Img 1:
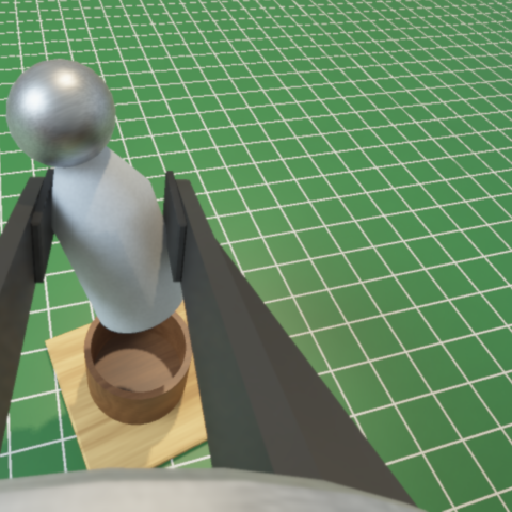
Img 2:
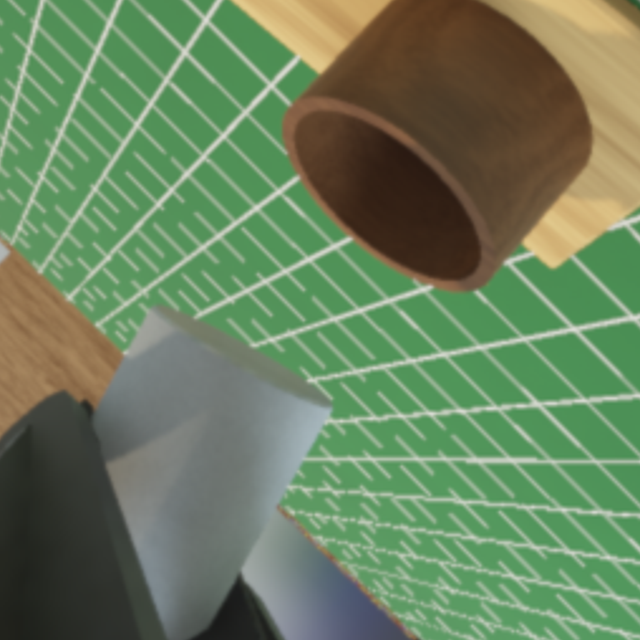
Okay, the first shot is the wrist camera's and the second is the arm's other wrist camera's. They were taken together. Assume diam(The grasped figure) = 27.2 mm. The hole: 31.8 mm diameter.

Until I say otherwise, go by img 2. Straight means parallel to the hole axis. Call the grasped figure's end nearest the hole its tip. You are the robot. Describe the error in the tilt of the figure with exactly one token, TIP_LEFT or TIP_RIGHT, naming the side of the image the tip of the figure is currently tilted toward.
TIP_LEFT

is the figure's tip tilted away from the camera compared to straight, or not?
no

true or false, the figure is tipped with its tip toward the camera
true
